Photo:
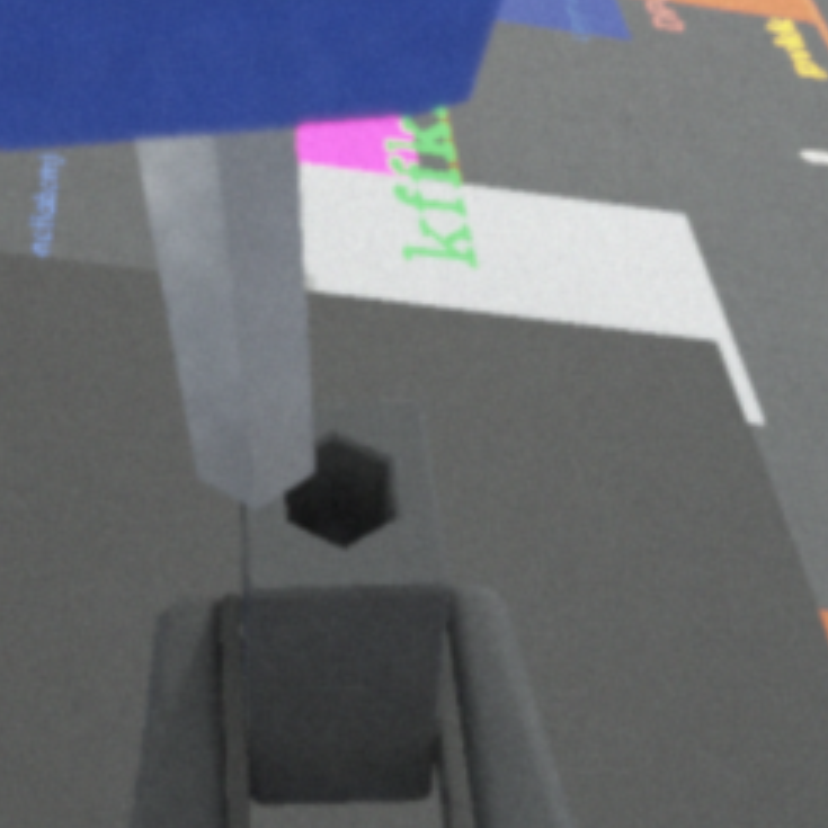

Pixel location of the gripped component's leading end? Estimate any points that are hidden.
(254, 444)

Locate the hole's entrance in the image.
(338, 489)

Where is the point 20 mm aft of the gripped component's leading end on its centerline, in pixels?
(234, 267)

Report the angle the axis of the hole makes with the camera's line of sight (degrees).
36

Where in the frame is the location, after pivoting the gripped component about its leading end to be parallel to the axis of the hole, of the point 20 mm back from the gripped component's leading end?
(250, 177)

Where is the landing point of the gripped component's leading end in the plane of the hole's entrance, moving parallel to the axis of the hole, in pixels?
(257, 589)

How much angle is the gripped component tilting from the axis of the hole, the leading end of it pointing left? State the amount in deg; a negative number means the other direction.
-2

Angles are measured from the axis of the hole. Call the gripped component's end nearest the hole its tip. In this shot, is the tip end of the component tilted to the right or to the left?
It's tilted to the right.

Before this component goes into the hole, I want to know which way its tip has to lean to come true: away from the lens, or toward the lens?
Toward the lens

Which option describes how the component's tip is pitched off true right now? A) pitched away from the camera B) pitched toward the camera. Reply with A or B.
A

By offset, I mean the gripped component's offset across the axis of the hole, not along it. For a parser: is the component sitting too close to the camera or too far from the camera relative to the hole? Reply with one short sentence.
It is too close to the camera.

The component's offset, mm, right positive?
-5.0 mm

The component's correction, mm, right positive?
5.0 mm
